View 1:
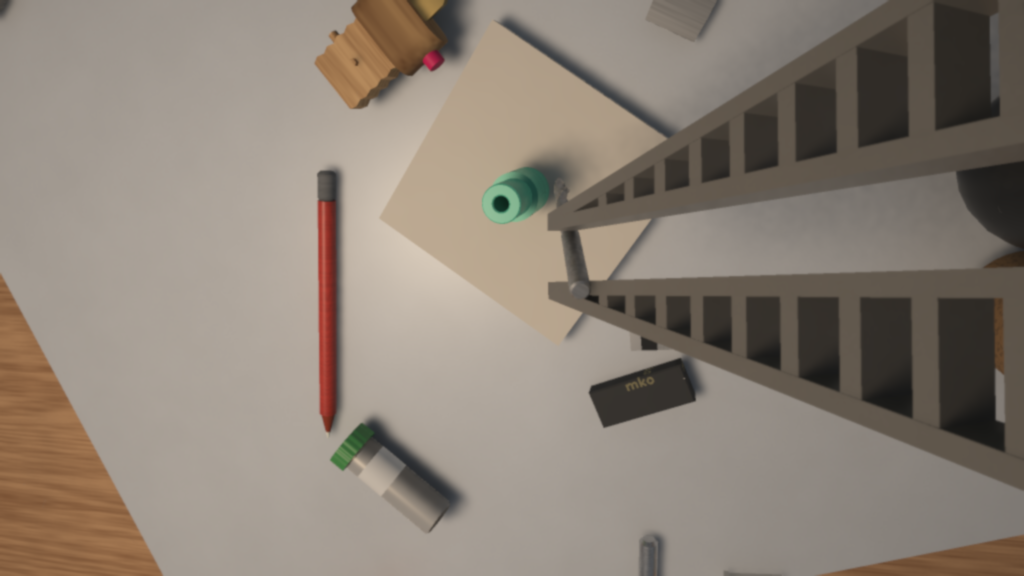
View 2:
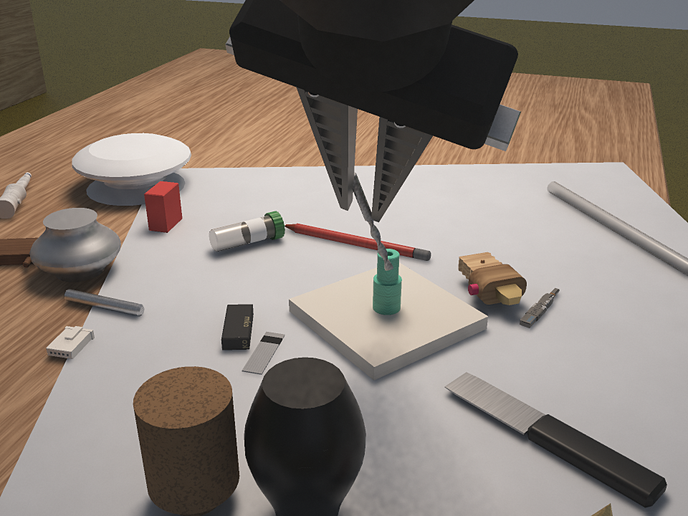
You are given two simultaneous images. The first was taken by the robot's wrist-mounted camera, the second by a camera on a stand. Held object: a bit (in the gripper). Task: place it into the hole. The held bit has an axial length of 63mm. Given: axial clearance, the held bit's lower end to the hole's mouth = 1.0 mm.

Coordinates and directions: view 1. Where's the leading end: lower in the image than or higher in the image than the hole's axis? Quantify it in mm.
higher, 6.6 mm
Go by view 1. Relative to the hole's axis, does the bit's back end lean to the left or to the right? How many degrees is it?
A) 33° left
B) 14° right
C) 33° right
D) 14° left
B
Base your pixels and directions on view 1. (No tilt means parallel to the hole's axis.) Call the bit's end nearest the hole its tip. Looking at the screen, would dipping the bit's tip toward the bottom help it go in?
Yes
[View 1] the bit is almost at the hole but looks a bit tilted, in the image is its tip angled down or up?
its tip is angled up.
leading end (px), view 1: (560, 184)
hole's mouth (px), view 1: (500, 204)
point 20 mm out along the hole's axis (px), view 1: (482, 213)
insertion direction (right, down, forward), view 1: [0.24, -0.24, 0.94]
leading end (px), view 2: (389, 269)
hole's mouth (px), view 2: (388, 253)
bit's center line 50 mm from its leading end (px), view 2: (359, 194)
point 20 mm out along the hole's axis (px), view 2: (389, 221)
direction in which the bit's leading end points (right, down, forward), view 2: [0.34, 0.76, 0.55]
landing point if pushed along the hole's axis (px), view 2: (389, 270)
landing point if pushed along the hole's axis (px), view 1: (561, 184)
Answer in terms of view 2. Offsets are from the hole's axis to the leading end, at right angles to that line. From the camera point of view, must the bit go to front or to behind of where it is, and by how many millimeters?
To behind, 20.1 mm
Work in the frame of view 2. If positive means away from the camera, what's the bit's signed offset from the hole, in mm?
-20.1 mm
